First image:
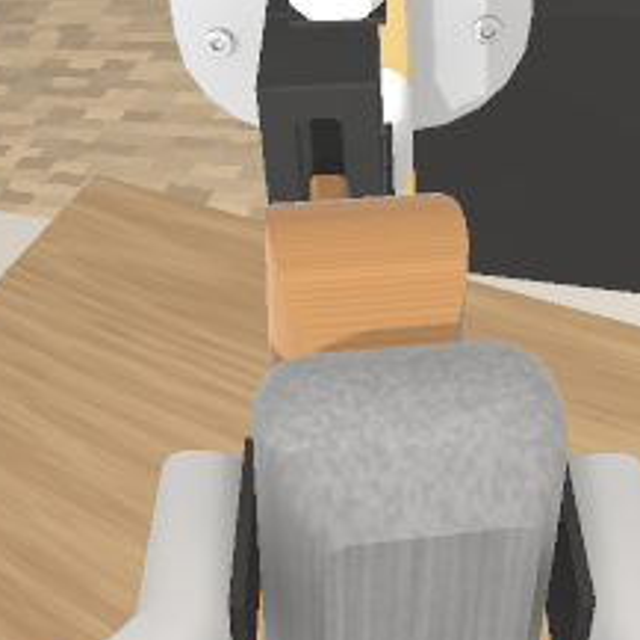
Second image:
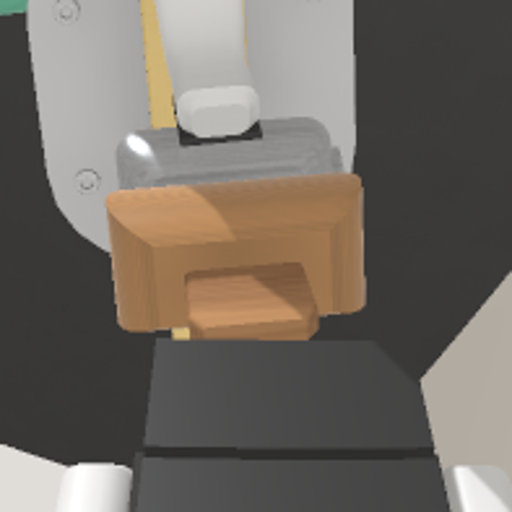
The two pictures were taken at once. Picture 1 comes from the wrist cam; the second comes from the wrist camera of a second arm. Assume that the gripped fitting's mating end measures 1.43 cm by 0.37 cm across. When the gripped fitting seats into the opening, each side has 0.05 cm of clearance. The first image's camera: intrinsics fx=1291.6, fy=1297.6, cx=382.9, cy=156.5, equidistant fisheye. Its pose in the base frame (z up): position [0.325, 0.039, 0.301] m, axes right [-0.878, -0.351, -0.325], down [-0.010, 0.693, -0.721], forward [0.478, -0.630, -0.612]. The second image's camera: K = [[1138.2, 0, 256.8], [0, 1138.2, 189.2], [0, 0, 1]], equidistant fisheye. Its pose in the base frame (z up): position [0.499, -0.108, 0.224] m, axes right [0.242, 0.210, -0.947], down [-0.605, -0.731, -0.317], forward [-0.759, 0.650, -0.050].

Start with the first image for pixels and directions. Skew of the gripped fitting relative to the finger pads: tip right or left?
left

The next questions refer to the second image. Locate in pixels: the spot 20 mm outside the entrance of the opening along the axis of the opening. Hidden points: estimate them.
(276, 291)

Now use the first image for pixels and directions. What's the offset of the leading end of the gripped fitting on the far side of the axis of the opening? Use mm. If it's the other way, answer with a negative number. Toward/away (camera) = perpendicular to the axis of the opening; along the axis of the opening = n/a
-2

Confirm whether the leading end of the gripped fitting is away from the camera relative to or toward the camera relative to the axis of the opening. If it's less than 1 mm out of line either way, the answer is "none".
toward

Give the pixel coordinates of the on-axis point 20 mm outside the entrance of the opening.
(321, 289)

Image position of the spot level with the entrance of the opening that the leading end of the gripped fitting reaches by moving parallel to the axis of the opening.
(326, 161)

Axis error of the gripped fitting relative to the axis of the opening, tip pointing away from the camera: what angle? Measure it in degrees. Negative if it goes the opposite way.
5

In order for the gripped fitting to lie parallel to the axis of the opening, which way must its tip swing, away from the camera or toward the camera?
toward

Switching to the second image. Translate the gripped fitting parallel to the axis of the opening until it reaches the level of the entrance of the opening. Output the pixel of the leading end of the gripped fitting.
(257, 398)

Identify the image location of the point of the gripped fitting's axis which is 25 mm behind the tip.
(238, 254)

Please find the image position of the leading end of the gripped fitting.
(256, 335)

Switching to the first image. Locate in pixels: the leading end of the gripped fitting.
(325, 220)

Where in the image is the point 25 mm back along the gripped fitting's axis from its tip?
(360, 363)

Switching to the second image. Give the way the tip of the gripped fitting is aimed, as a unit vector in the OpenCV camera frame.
[0.09, 0.30, -0.95]

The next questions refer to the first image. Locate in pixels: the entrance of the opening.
(324, 178)

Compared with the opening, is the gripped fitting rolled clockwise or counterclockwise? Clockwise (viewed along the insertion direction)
clockwise

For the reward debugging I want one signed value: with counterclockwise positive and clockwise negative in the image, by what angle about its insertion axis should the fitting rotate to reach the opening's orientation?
4°

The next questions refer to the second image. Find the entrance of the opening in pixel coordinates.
(281, 395)

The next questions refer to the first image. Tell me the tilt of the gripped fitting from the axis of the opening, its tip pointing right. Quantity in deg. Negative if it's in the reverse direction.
-8
